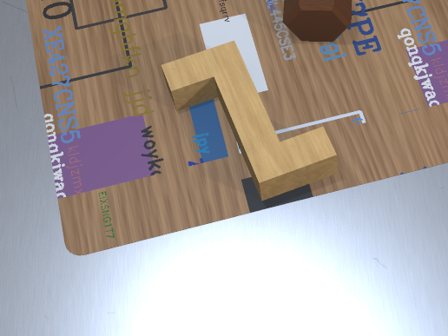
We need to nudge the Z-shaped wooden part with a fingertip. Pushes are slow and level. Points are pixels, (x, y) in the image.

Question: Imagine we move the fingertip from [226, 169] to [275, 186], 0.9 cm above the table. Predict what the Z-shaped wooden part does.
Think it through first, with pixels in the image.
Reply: In the image, it goes mostly right.
The center of mass is at [247, 118]. Projected to the push's height, it's at [248, 122].
The push's line passes below the center of mass.
Pushing right, below the center of mass, turns it counterclockwise.
Answer: It slides, and turns counterclockwise by about 10° (seen from above).
